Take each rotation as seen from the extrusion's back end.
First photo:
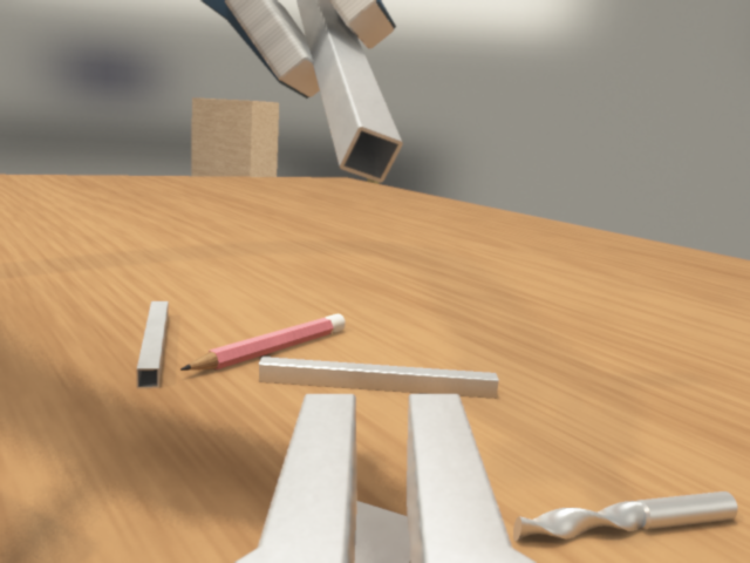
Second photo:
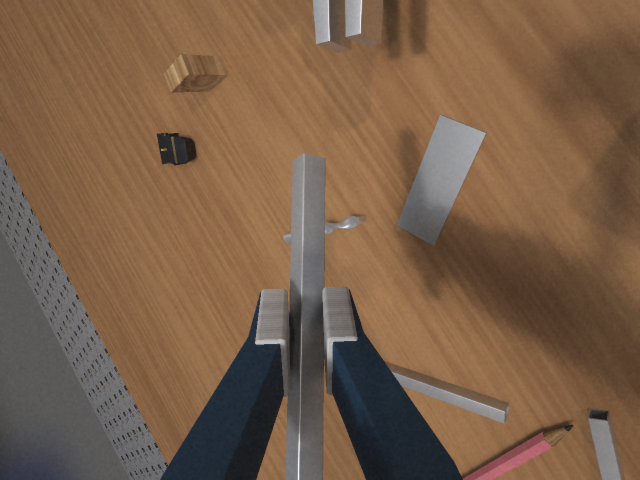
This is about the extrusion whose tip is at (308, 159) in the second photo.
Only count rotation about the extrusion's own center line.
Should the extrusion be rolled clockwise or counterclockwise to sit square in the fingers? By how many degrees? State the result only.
counterclockwise, 29°
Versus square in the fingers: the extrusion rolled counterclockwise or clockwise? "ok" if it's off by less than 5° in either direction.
clockwise
